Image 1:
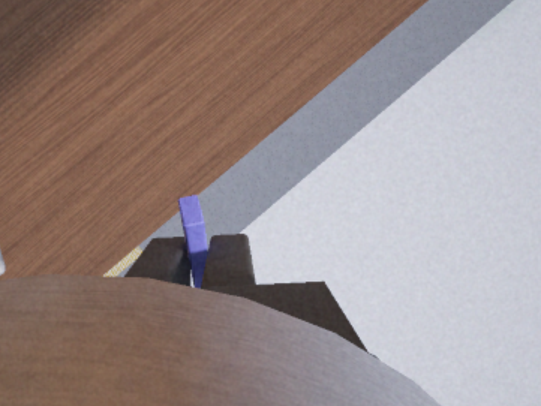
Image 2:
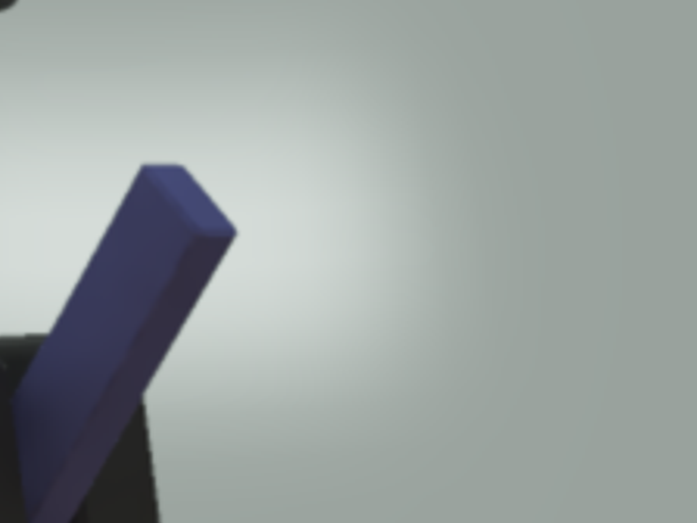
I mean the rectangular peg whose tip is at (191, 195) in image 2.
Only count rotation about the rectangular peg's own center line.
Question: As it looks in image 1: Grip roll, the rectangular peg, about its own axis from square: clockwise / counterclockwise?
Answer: Counterclockwise
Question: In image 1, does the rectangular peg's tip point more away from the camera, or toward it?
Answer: Away
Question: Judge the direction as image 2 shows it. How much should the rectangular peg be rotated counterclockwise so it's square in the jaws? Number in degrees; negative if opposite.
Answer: 11.8
